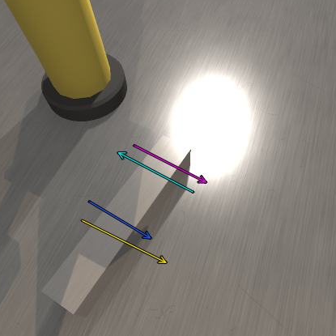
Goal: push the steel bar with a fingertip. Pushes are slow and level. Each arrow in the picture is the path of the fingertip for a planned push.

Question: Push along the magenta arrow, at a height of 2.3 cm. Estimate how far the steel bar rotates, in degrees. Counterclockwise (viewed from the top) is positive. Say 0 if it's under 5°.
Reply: -35
